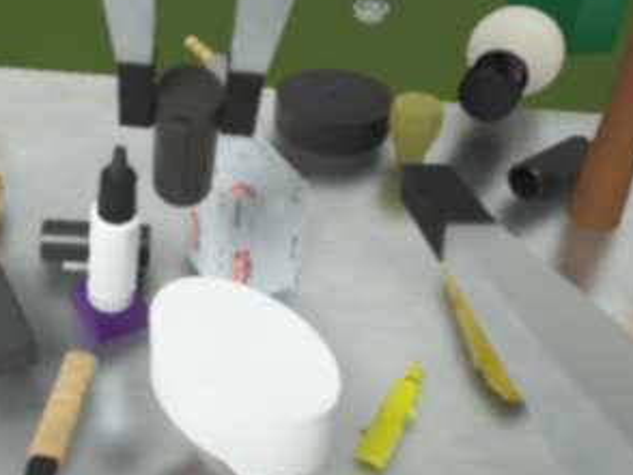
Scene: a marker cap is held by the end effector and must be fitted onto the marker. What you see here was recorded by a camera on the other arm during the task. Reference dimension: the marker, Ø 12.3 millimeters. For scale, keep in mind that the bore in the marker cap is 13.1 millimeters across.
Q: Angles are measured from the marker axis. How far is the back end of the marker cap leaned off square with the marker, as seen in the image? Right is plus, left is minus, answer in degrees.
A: -2°

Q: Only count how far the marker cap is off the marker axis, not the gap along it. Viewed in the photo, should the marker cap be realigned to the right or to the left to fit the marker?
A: Left

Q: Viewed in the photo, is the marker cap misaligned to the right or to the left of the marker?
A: Right

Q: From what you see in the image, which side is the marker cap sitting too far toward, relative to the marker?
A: The right

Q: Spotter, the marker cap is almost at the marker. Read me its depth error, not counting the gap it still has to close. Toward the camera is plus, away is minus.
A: +18 mm

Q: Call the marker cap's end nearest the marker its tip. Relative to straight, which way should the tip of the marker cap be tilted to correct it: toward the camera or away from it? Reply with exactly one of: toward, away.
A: toward

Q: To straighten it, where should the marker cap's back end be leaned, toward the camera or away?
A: It should be leaned away from the camera.

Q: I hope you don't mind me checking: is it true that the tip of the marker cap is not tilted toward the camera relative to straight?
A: Yes
